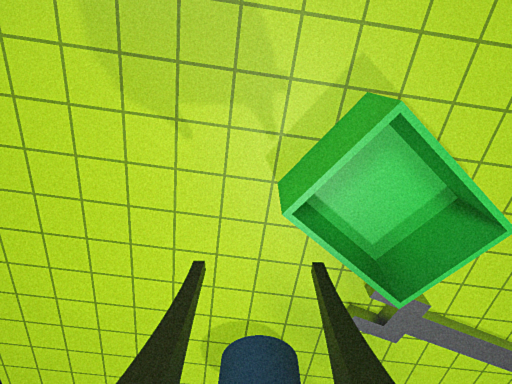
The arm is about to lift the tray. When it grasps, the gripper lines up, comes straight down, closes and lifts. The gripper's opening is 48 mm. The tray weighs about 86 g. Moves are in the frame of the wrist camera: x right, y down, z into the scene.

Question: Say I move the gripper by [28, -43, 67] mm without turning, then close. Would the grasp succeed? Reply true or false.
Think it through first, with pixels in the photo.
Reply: Open fingertips: [263, 177] and [332, 178]
Their height above the table: 11 mm
Way in: clear.
The fingers overlap it by 38 mm from their tips.
Width at the pads: 15 mm
Once gripped, the pads press on it head-on.
Weight: about 86 g
Center of mass: [380, 200], 60 mm horizontally from the middle of where it's gripped
The pads can hold that.
Answer: true

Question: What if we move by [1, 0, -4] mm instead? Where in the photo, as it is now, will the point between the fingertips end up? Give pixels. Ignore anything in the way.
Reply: [260, 268]

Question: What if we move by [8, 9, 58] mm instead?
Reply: [270, 255]

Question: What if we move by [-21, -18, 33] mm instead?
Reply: [220, 218]

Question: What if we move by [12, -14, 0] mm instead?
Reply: [285, 234]

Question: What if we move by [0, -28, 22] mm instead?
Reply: [258, 201]

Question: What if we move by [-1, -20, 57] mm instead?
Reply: [255, 212]

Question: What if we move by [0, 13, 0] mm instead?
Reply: [258, 294]

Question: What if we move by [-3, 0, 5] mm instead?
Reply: [252, 262]
